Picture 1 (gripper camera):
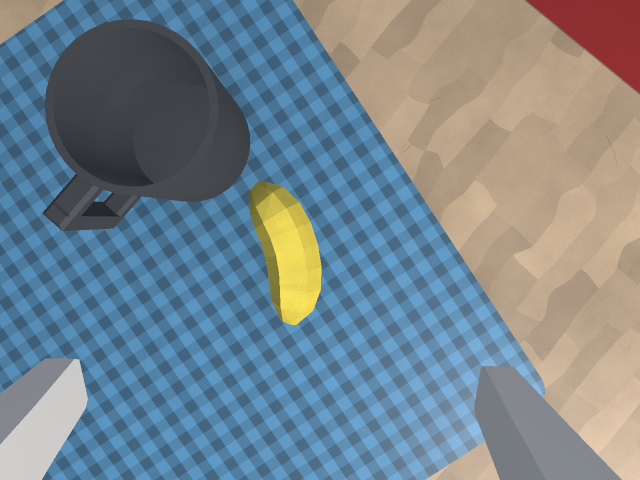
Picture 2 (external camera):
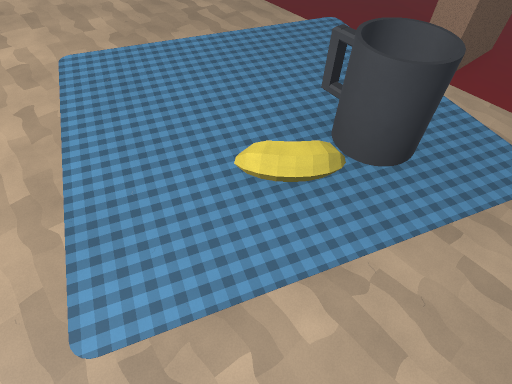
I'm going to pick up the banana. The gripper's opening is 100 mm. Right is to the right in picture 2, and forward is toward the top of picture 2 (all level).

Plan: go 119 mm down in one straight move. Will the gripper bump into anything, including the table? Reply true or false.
false
